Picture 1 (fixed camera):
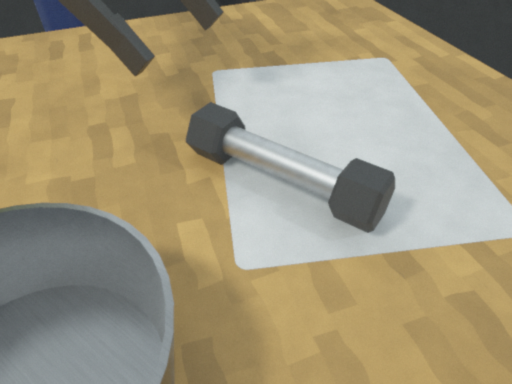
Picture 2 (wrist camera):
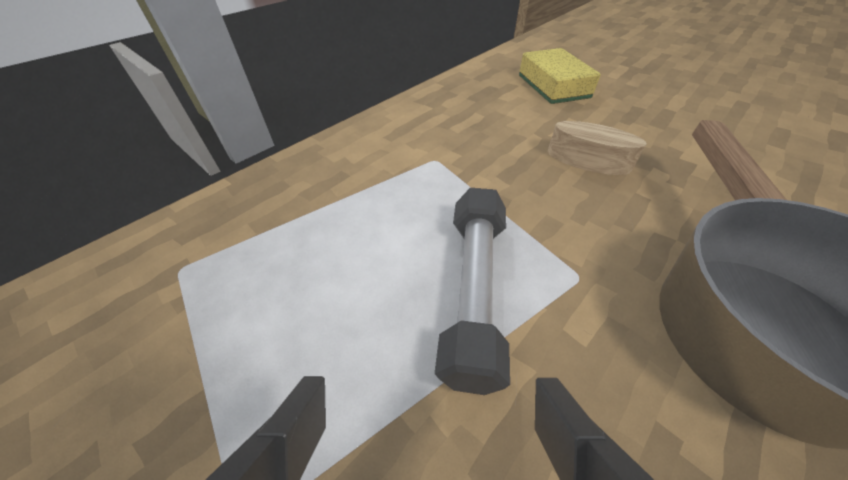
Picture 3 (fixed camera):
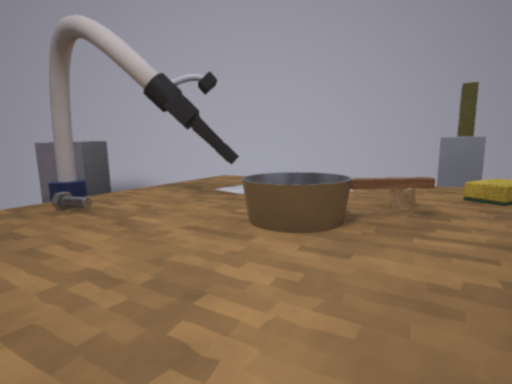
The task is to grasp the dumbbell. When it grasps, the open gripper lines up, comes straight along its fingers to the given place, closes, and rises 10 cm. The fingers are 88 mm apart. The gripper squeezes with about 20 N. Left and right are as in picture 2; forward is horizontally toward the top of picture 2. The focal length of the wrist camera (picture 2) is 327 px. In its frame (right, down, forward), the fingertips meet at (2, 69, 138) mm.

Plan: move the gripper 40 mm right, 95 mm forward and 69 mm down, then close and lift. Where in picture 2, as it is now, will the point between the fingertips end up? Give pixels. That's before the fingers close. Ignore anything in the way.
(479, 295)

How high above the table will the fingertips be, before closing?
12 mm

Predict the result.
It's held firmly, and lifts cleanly.
